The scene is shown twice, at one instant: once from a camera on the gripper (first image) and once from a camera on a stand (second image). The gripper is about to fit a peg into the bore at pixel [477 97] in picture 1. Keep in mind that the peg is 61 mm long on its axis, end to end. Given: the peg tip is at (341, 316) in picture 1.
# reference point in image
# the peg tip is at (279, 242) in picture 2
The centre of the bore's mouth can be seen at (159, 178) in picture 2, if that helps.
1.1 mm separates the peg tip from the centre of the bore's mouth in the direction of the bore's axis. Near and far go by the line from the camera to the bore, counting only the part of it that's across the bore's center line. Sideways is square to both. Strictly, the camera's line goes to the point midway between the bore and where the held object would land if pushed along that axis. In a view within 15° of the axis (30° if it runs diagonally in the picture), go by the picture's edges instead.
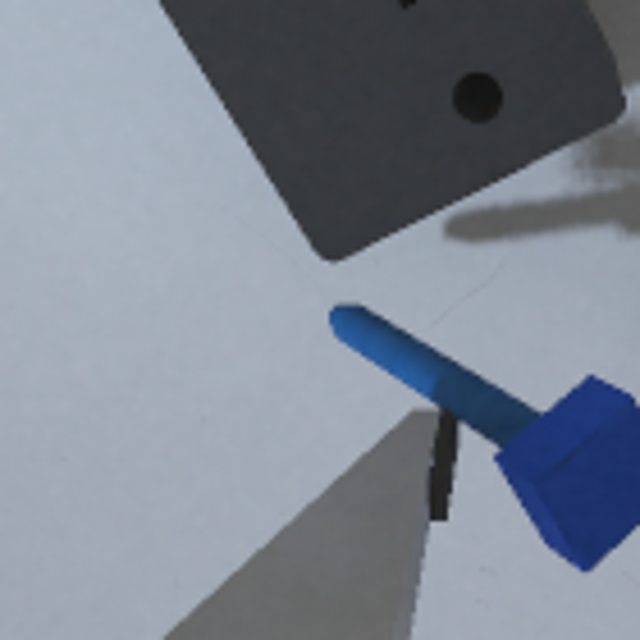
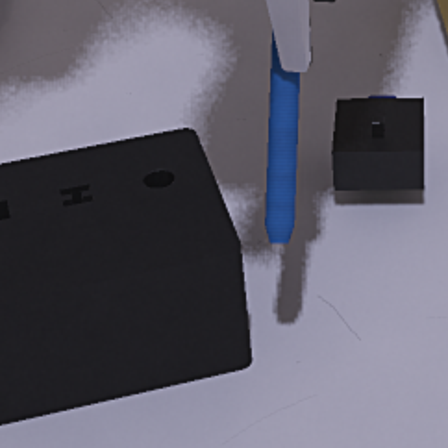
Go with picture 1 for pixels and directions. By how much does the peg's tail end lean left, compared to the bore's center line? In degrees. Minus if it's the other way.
-30
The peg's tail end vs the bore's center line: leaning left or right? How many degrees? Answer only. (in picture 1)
right, 30°
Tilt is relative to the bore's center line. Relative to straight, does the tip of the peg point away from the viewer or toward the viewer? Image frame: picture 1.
away
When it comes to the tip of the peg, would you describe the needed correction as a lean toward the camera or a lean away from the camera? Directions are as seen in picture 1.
Toward
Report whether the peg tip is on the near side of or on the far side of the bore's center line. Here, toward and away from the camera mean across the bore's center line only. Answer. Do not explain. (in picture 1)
far side
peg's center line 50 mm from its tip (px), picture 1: (546, 447)
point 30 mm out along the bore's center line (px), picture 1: (461, 154)
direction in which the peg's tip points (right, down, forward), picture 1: [-0.57, -0.30, 0.76]
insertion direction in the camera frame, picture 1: [-0.03, -0.39, 0.92]
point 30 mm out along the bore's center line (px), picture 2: (142, 47)
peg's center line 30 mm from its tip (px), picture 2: (285, 80)
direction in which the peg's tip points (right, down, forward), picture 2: [-0.04, 1.00, -0.03]
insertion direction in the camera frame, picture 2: [0.04, 0.85, 0.52]
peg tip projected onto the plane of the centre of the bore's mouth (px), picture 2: (279, 247)
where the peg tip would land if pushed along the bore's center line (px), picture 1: (342, 313)
